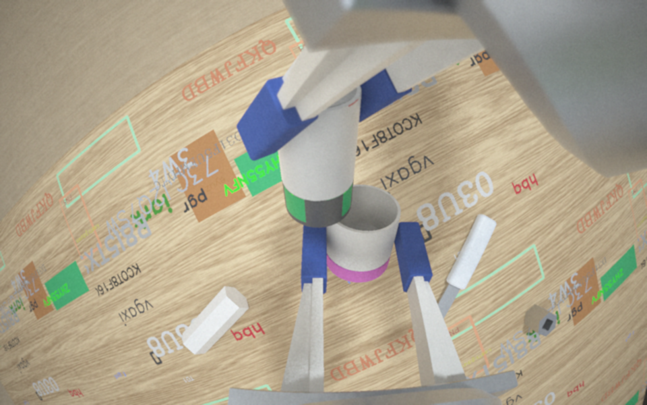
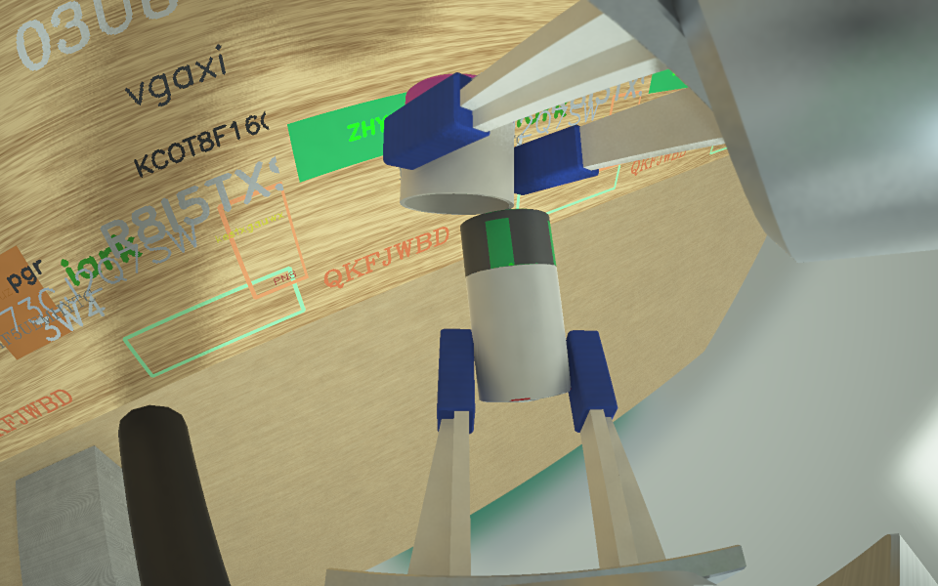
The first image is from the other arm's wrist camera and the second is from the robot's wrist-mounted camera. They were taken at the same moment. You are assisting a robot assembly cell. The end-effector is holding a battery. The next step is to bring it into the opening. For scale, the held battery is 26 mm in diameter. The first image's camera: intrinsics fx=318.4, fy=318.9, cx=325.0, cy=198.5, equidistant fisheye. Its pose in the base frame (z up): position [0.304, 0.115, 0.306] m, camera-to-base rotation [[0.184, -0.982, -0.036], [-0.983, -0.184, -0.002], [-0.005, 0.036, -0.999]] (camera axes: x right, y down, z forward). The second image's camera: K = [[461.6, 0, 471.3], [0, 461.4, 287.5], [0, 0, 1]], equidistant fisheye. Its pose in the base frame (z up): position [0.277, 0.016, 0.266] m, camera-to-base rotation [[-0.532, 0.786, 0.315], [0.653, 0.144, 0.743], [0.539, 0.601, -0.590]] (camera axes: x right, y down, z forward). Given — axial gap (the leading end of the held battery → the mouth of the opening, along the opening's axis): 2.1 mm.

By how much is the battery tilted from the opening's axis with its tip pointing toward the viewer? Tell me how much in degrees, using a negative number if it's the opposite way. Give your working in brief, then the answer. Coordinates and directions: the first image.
If it were straight, the battery would be seen about 51° from end-on
It's seen about 41° from end-on
Its tail end leans 51 - 41 = 10° toward the viewer, so its tip points away from the viewer
Final answer: -10

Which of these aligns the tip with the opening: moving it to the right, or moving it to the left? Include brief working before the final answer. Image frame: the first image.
Tip at [318, 201], opening at [363, 206]
Gap along the axis ≈ 2.1 mm
Pushed straight in, it lands at [318, 205]
Its miss has a component of 45.6 px to the left
Scale that way ≈ 2.51 px/mm
Offset = 45.6 / 2.51 = 18.2 mm
Final answer: Right
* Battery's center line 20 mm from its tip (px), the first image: [317, 163]
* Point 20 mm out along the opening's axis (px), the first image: [369, 164]
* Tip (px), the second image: [504, 221]
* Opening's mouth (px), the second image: [456, 205]
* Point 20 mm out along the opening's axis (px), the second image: [454, 280]
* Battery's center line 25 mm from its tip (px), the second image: [515, 307]
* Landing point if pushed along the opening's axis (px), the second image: [504, 214]
